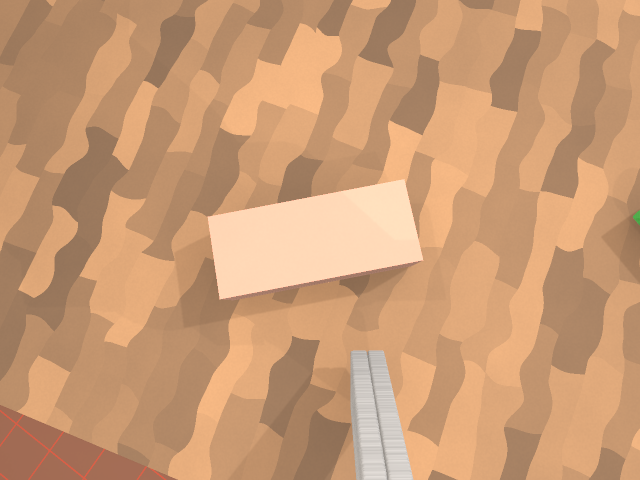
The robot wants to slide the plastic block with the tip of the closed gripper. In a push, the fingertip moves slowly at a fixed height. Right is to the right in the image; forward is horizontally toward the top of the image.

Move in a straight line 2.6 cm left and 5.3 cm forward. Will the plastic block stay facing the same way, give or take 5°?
No.

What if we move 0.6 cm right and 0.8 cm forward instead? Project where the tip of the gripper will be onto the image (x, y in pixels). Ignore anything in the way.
[383, 353]
